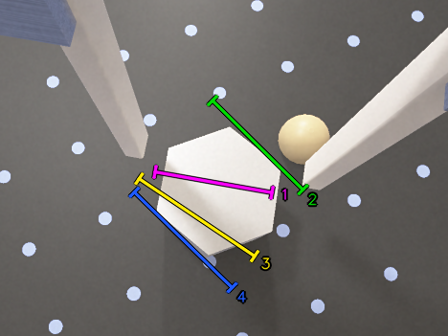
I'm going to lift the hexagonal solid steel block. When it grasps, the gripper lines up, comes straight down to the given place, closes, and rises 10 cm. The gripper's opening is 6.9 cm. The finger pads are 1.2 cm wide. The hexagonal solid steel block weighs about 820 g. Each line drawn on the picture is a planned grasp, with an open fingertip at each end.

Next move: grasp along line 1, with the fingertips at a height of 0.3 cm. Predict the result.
It's held firmly, and lifts cleanly.
